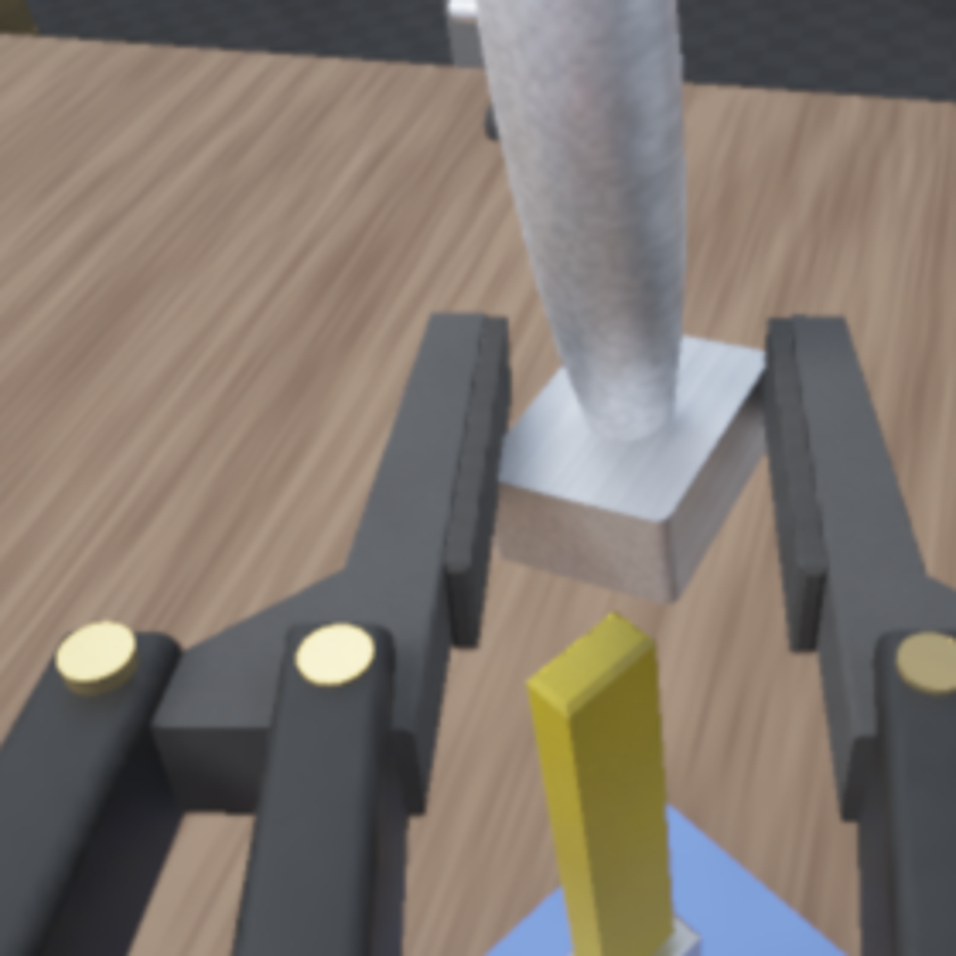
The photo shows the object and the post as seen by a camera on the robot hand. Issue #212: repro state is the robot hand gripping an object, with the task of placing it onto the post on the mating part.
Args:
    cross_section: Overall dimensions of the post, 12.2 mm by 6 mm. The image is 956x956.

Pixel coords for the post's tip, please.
[591, 657]
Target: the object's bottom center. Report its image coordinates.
[640, 495]
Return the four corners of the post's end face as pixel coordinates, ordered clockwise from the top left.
[536, 677], [614, 614], [645, 637], [567, 703]
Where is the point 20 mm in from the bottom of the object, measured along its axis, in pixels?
[617, 319]
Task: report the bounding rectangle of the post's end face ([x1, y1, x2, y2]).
[536, 614, 645, 703]
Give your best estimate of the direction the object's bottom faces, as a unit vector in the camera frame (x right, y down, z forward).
[0.11, 0.79, 0.60]
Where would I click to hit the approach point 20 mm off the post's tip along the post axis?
[575, 517]
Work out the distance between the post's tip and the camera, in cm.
13.2 cm
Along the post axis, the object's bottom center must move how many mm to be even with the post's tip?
16.8 mm
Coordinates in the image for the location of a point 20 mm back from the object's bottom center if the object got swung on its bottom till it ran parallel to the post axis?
[628, 327]
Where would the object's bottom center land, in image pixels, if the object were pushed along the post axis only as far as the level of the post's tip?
[648, 611]
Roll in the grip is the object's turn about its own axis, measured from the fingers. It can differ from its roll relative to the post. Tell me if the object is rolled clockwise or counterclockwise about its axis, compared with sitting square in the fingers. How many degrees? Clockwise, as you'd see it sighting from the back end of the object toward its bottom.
Clockwise, 25°
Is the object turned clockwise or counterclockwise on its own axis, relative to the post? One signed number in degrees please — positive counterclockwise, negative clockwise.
20
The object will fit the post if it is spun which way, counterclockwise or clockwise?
clockwise
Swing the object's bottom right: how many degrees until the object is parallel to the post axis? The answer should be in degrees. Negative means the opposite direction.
-2
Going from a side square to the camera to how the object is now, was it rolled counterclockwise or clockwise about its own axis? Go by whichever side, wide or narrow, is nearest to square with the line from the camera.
Clockwise
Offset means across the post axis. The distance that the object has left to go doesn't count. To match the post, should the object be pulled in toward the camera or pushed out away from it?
Pulled in
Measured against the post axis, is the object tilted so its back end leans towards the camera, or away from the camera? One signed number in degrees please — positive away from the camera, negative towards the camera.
4
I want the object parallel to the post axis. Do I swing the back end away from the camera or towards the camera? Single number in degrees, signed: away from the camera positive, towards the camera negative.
-4
